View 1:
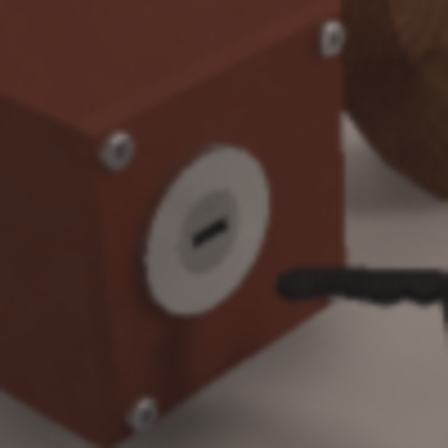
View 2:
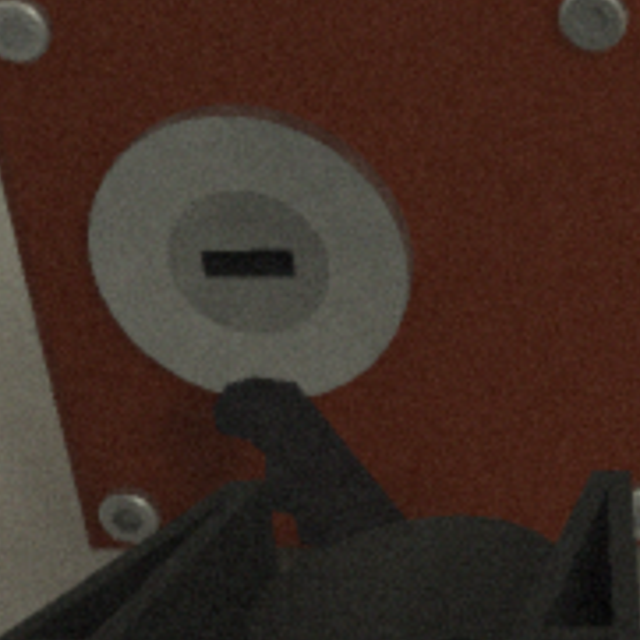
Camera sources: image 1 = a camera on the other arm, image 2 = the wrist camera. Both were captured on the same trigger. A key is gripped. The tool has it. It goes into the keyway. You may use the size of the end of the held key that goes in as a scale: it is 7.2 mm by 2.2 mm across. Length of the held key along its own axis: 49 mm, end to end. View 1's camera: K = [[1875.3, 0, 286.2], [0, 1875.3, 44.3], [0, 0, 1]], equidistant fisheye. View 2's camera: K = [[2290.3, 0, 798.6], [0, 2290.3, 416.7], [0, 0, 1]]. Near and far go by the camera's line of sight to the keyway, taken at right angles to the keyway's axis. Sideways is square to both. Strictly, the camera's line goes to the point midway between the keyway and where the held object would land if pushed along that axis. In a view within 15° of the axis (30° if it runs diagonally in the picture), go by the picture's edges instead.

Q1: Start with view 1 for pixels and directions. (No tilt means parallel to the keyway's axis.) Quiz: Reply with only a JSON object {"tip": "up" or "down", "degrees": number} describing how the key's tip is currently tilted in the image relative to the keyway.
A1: {"tip": "down", "degrees": 22.1}

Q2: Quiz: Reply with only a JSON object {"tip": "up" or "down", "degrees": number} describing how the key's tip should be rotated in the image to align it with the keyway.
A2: {"tip": "up", "degrees": 22.1}

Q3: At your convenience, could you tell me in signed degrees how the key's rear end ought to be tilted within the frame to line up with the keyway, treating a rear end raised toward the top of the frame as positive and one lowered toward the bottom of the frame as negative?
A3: -22.1°

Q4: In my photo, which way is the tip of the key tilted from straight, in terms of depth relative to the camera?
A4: Toward the camera

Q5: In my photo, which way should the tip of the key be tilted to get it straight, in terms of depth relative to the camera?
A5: Away from the camera

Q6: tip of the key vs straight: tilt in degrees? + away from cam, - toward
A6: -24.1°

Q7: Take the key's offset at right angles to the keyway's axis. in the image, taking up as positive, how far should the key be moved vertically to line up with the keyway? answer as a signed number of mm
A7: +2.8 mm

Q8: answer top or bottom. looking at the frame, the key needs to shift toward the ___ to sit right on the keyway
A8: top

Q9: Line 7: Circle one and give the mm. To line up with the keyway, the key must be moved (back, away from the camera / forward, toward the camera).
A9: Forward, toward the camera, 4.7 mm
